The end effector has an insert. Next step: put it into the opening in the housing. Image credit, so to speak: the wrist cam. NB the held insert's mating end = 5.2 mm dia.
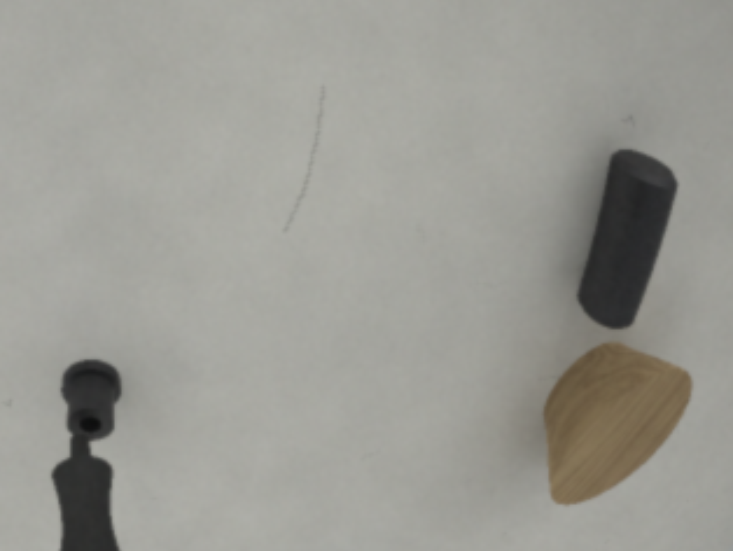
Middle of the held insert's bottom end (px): (79, 440)
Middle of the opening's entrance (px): (90, 425)
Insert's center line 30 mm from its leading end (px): (88, 541)
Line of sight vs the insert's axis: 48 deg
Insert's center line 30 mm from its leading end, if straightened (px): (76, 542)
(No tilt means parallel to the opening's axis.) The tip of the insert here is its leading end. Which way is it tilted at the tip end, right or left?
left
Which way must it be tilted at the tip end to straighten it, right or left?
right
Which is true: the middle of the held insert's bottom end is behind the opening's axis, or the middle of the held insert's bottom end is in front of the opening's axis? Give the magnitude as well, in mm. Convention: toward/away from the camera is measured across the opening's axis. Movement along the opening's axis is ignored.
Behind, 2.5 mm
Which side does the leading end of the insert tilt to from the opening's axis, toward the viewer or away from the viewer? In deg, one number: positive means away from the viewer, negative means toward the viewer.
+1
